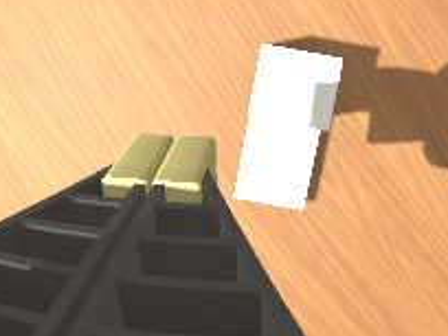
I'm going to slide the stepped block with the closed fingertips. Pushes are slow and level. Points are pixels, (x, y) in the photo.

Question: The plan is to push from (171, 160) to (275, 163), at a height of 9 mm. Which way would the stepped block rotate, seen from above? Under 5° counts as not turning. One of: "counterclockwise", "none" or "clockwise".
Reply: counterclockwise
